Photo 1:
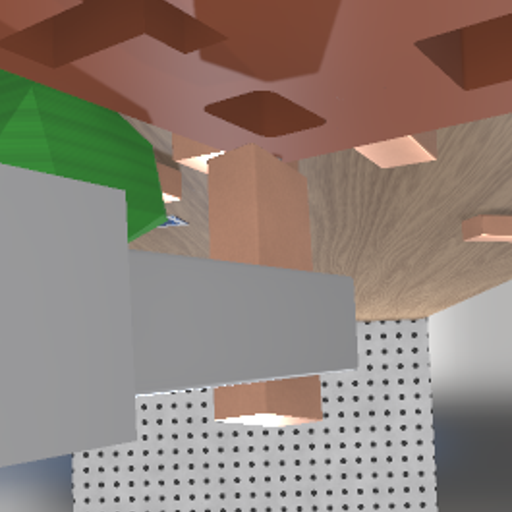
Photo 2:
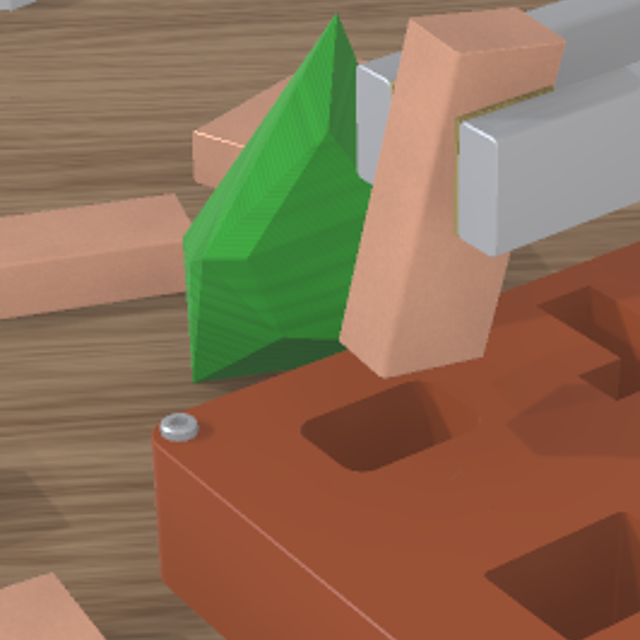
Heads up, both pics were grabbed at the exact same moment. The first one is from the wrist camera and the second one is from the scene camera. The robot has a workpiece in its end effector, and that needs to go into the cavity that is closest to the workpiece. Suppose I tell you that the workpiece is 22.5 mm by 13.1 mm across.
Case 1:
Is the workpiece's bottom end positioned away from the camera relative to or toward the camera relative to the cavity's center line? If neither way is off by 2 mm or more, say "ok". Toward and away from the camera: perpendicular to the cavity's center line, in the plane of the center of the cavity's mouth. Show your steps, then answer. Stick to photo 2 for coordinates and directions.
Photo 2: leading end at (411, 348), cavity at (391, 424)
Photo 1: leading end at (258, 169), cavity at (267, 115)
Let g be the gap along the axis, d the offset away from photo 2's camera, and s the offset to the right in photo 2
s ≈ 3.3 mm
In photo 2 it looks 12.9 mm out along the axis: 0.85 g + 0.53 d = 12.9
In photo 1 it looks -2.4 mm across the axis (right is positive): -1.0 d + 0.07 s = -2.4
Solving: g = 13.5 mm, d = 2.6 mm
=> away
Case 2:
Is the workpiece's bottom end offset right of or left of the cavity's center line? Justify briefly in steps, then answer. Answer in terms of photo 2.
Leading end at (411, 348), cavity at (391, 424)
Gap along the axis ≈ 13.6 mm
Pushed straight in, it lands at (410, 416)
Its miss has a component of 19.1 px right
Scale that way ≈ 5.8 px/mm
Offset = 19.1 / 5.8 = 3.3 mm
=> right
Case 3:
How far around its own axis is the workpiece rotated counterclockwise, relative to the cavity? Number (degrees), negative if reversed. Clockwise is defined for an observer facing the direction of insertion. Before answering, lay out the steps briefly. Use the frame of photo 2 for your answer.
Across its leading end, its midline runs from (358, 359) to (462, 337)
Matched to the cavity, that would run from (358, 359) to (462, 337)
So it's rolled about 0°
=> 0
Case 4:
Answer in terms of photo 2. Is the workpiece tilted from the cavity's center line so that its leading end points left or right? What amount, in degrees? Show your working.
Leading end at (411, 348)
50 mm back along its center line: (477, 74)
If it were straight, that would be at (416, 68)
The difference has a component of 61.3 px right
At about 6.42 px/mm, that's 61.3 / 6.42 = 9.5 mm
Its tail end leans asin(9.5 / 50) = 11° that way, so its leading end points left
=> left, 11 deg
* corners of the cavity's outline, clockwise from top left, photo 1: (195, 108), (266, 87), (332, 123), (267, 139)
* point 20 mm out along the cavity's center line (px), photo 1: (270, 200)
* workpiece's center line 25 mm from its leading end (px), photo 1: (263, 273)
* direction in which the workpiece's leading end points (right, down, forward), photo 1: [-0.06, -0.97, 0.24]
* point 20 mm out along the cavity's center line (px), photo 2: (392, 322)
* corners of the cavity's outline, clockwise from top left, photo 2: (290, 427), (422, 375), (491, 422), (357, 477)
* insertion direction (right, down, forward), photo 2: [-0.01, 0.81, 0.58]
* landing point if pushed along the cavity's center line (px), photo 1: (256, 111)
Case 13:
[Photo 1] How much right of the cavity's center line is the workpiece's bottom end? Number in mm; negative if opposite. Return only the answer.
-2.4
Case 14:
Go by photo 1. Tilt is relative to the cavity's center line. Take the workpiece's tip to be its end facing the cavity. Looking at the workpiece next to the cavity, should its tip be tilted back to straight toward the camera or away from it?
Its tip should be tilted back toward the camera.
